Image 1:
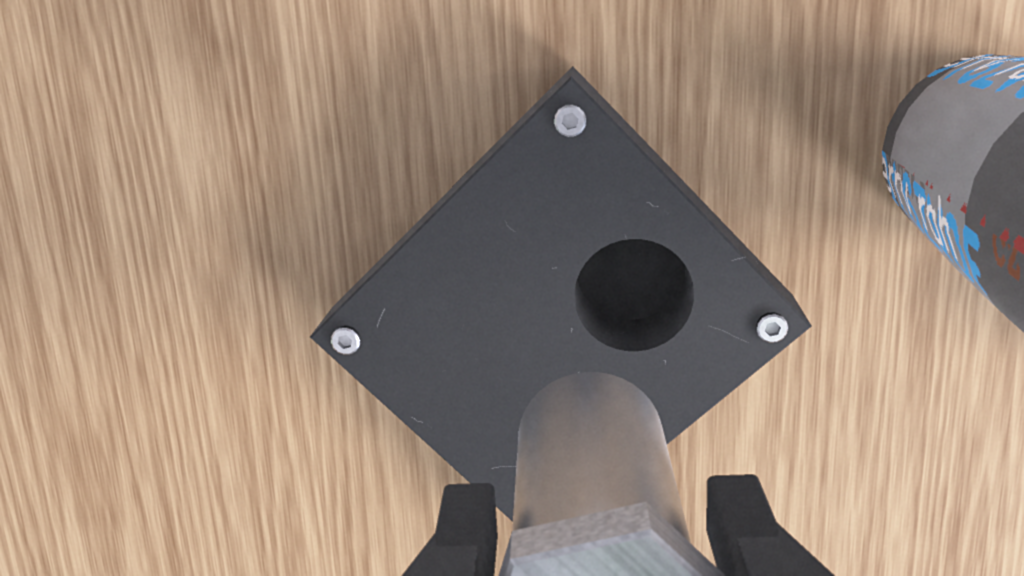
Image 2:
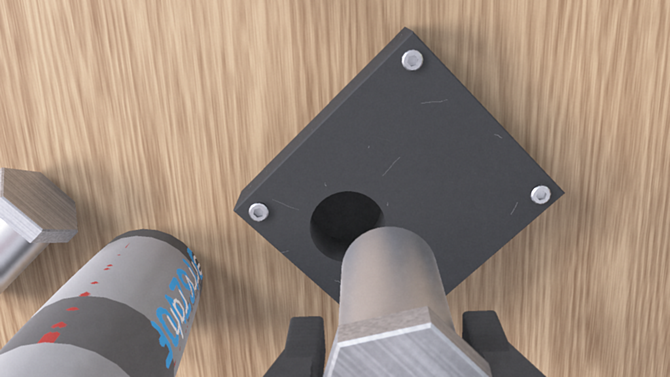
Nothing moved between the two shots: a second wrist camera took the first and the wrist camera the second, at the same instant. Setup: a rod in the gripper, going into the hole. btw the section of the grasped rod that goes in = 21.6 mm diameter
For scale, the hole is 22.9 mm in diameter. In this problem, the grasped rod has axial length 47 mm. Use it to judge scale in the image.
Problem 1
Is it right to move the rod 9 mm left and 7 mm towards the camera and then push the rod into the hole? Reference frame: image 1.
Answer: No. That move goes the wrong way. Tilt the rod's back end 2° left, pivoting on its tip. Move the rod 9 mm right and 7 mm towards the camera. Then guide it straight in.
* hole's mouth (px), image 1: [633, 296]
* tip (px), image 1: [590, 438]
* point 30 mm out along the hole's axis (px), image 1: [641, 356]
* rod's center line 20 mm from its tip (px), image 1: [596, 509]
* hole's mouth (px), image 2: [347, 227]
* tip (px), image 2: [389, 270]
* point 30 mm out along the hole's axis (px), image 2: [351, 270]
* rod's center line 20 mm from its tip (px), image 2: [393, 315]
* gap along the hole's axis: 45 mm
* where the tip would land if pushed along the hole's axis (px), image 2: [375, 204]
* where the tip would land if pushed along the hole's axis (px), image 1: [590, 330]
